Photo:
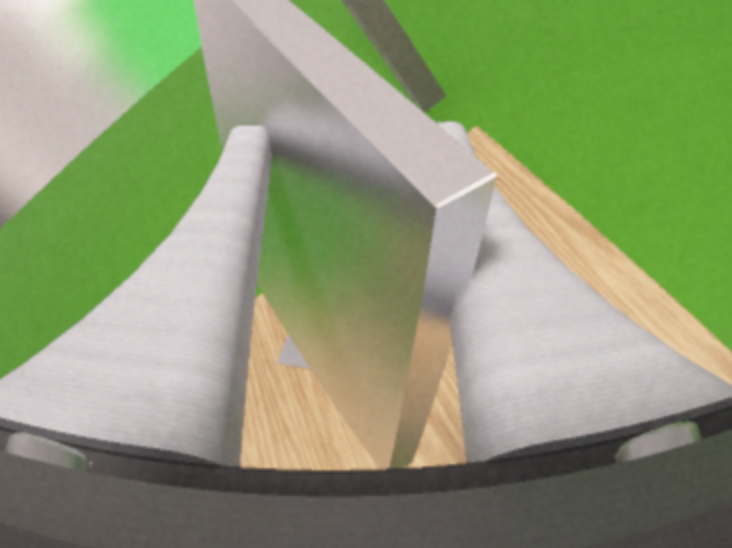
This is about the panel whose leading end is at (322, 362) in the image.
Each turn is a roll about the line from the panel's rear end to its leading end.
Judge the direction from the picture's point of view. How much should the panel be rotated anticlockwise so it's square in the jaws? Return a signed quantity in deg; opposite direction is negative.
-31
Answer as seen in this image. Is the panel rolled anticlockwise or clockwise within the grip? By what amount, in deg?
31 degrees anticlockwise
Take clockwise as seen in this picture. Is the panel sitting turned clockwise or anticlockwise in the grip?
anticlockwise
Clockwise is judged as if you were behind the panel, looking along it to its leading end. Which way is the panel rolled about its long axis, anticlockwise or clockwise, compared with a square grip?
anticlockwise
